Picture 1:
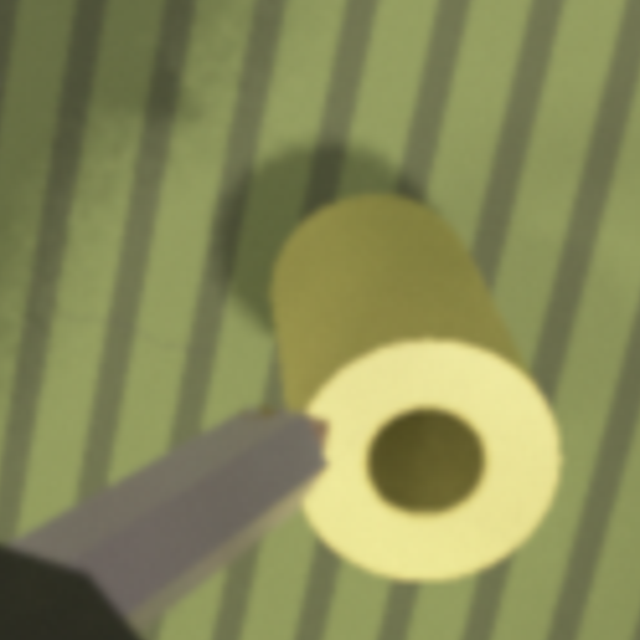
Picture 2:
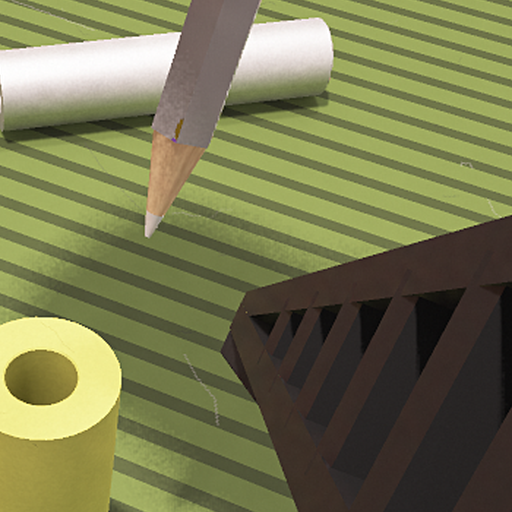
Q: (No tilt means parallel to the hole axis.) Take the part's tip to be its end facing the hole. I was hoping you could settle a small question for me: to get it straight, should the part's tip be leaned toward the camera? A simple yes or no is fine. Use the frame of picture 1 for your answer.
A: Yes
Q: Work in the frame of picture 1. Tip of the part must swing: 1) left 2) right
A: 1
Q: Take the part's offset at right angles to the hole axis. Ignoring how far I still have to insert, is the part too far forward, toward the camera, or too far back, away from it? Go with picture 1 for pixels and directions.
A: It's too far forward.
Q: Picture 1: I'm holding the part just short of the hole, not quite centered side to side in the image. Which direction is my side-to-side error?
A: Leftward.
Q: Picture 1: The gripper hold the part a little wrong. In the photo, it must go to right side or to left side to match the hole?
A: Right side
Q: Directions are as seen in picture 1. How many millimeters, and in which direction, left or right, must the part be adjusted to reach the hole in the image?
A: 7.6 mm, right
